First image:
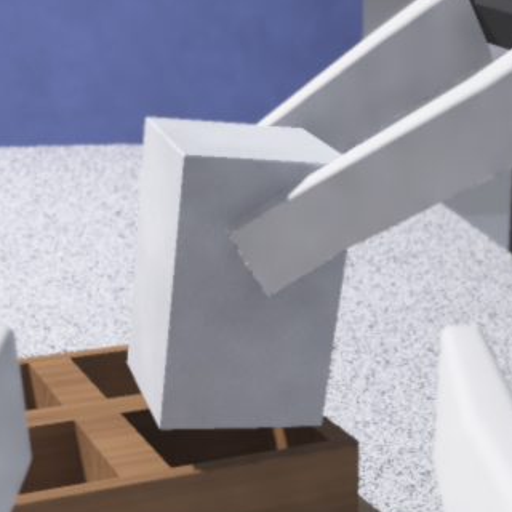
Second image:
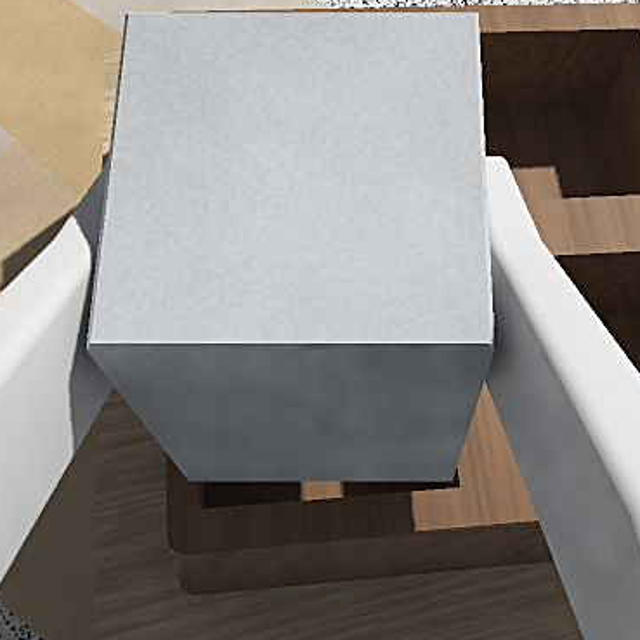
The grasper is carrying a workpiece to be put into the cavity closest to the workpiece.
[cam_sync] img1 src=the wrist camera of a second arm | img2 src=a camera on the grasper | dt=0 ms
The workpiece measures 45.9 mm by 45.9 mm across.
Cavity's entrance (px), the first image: [221, 426]
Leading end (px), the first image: [221, 394]
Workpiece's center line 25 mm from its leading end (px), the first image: [229, 313]
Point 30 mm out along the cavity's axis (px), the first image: [218, 326]
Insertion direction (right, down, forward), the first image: [0.00, 0.94, 0.35]
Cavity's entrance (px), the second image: [320, 376]
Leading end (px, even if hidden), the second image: [323, 356]
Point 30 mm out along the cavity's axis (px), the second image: [329, 305]
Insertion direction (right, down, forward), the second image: [-0.09, 0.51, 0.86]
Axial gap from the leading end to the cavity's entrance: 9.7 mm
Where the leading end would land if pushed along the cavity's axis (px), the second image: [320, 376]
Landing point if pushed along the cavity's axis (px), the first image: [221, 426]

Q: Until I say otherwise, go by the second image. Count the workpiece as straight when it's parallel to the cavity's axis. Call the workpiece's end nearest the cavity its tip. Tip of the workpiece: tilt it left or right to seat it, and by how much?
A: Left by 5°

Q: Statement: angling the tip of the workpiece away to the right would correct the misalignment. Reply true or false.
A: false

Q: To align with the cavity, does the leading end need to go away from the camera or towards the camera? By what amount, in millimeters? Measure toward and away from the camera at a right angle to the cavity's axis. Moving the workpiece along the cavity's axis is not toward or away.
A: 0.0 mm

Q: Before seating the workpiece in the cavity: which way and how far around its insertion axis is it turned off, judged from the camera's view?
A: clockwise 6°

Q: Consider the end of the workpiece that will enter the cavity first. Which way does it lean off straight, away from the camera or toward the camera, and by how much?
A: Away from the camera, 7°

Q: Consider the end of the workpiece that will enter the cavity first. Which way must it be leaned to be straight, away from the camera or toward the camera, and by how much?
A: Toward the camera, 7°
